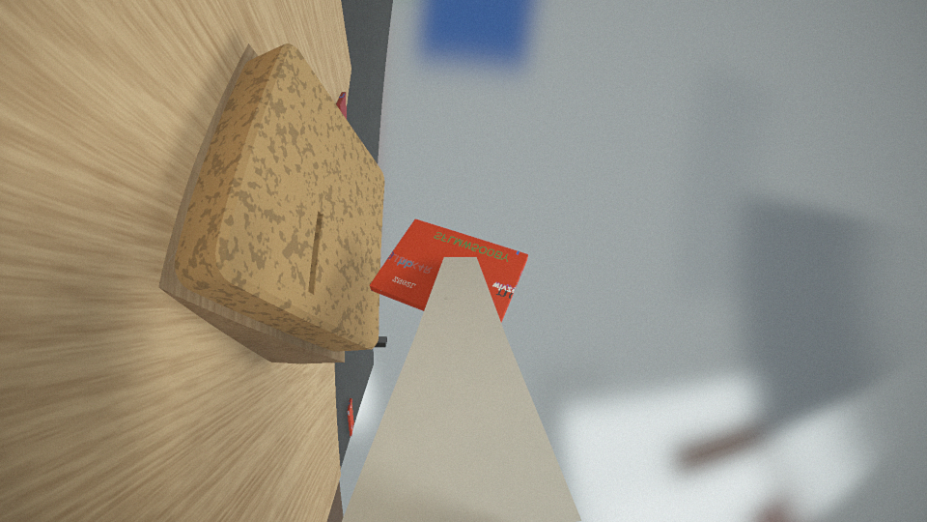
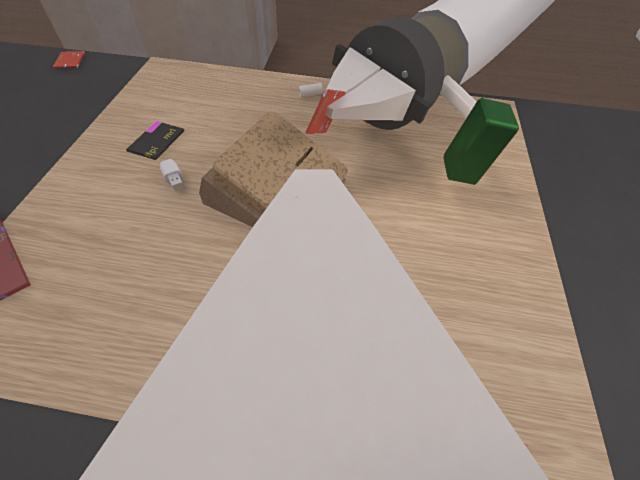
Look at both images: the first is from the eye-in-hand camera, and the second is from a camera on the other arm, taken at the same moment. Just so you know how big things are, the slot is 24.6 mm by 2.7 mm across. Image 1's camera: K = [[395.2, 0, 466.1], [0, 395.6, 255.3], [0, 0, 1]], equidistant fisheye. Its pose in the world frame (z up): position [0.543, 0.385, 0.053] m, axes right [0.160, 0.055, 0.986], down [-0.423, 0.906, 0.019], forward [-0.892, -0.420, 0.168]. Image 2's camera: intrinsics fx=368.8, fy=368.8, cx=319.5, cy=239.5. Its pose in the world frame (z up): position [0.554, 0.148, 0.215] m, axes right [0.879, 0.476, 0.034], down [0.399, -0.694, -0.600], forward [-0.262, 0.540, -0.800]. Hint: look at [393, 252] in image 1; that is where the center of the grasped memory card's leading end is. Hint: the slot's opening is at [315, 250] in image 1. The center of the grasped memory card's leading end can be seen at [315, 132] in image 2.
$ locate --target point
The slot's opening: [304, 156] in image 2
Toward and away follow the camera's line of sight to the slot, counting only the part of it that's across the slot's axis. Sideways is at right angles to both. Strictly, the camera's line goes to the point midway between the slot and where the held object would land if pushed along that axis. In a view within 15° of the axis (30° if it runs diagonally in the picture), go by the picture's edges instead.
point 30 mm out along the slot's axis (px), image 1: [416, 233]
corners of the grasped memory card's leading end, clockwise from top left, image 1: [414, 218], [415, 223], [370, 290], [368, 285]
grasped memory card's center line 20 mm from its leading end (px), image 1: [466, 277]
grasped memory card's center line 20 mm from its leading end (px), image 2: [328, 107]
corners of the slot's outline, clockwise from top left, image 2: [311, 146], [313, 148], [297, 166], [294, 164]
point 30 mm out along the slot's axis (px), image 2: [319, 130]
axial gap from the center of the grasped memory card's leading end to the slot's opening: 23.0 mm
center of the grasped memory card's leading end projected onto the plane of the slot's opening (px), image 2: [305, 152]
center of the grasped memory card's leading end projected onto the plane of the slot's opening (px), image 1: [318, 264]
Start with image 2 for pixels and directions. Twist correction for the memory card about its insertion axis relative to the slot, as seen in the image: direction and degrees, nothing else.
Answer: counterclockwise 18°
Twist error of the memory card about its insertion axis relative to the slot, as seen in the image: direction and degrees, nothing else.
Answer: clockwise 18°
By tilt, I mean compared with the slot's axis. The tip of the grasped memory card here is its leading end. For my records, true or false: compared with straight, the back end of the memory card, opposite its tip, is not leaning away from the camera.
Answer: False
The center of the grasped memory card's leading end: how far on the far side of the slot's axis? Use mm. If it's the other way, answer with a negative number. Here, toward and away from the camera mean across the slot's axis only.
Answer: 3.7
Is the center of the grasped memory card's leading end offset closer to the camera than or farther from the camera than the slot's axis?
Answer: farther
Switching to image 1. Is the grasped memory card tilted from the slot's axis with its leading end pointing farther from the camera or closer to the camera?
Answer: farther
